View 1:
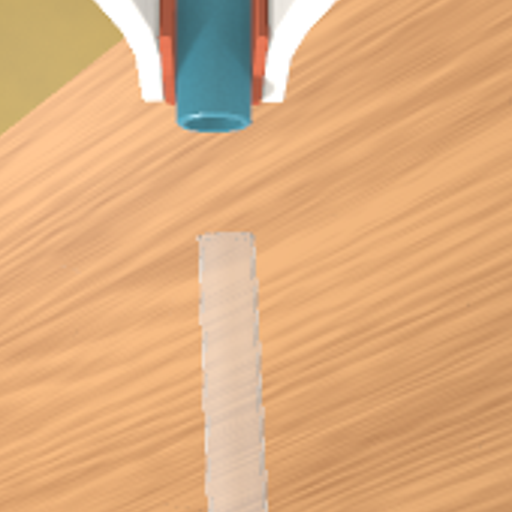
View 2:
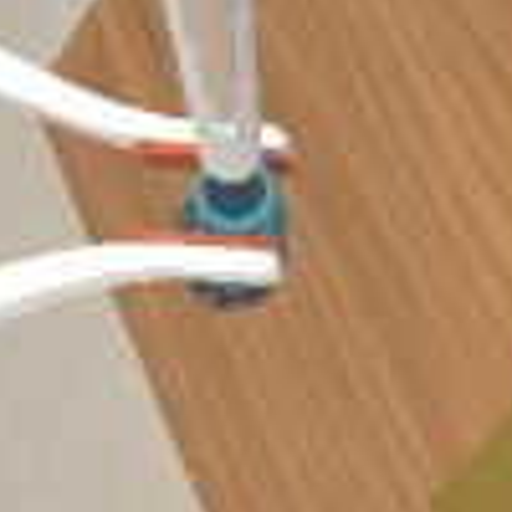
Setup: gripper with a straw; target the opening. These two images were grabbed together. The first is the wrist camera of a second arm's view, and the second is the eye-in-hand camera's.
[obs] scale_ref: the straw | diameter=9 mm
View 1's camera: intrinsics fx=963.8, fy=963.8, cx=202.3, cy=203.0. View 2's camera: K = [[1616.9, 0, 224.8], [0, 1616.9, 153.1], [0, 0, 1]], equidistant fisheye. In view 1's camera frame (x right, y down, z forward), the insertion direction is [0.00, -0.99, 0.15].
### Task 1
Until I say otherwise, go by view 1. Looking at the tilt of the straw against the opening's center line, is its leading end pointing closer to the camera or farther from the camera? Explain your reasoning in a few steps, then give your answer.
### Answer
If it were straight, the straw would be seen about 83° from end-on
It's seen about 81° from end-on
Its rear end leans 83 - 81 = 2° closer to the camera, so its leading end points farther from the camera
=> farther
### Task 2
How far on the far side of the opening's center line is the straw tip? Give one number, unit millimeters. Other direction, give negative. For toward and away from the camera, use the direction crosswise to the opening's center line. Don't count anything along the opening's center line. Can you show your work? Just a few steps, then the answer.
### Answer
Leading end at [226, 236], opening at [213, 124]
Gap along the axis ≈ 18.4 mm
Pushed straight in, it lands at [225, 123]
Its miss has a component of 1.2 px closer to the camera
Scale that way ≈ 1.44 px/mm
Offset = 1.2 / 1.44 = 0.8 mm
=> -0.8
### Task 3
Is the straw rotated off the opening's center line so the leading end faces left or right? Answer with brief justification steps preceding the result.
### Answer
Leading end at [226, 236]
30 mm back along its center line: [234, 430]
If it were straight, that would be at [227, 430]
The difference has a component of 7.2 px right
At about 6.53 px/mm, that's 7.2 / 6.53 = 1.1 mm
Its rear end leans asin(1.1 / 30) = 2° that way, so its leading end points left
=> left
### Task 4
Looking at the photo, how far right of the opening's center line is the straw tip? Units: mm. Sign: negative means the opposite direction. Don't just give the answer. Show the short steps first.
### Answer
Leading end at [226, 236], opening at [213, 124]
Gap along the axis ≈ 18.4 mm
Pushed straight in, it lands at [225, 123]
Its miss has a component of 11.9 px right
Scale that way ≈ 6.17 px/mm
Offset = 11.9 / 6.17 = 1.9 mm
=> +1.9
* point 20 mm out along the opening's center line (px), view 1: [214, 247]
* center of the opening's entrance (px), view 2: [234, 188]
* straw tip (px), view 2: [231, 151]
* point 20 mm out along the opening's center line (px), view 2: [235, 163]
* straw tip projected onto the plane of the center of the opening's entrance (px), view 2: [230, 175]
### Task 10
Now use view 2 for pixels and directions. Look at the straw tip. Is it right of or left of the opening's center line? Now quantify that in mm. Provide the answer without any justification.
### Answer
left, 0.7 mm
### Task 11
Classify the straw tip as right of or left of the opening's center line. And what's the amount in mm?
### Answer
left, 0.7 mm
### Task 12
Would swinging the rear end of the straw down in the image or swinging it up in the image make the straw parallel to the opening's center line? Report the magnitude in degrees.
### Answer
down, 2°
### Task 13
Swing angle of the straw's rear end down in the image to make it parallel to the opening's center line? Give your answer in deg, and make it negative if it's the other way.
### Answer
+2
